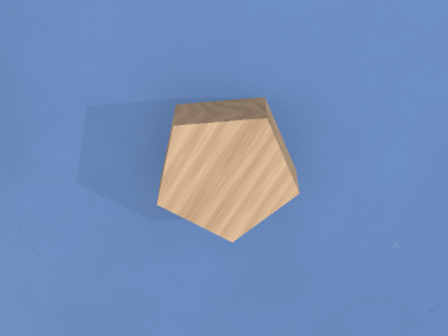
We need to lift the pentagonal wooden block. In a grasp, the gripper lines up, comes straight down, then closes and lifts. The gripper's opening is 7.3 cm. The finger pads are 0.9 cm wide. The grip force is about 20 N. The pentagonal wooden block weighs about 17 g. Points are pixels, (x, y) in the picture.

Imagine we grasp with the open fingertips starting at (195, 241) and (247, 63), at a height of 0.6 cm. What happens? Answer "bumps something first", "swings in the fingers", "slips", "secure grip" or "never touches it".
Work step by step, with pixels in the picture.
Way in: clear.
The fingers overlap it by 1.1 cm from their tips.
Width at the pads: 4.5 cm
Once gripped, the pads press on it about 20° from head-on.
Weight: about 17 g
Center of mass: (225, 166), 0.3 cm horizontally from the middle of where it's gripped
The pads can hold that.
Answer: secure grip
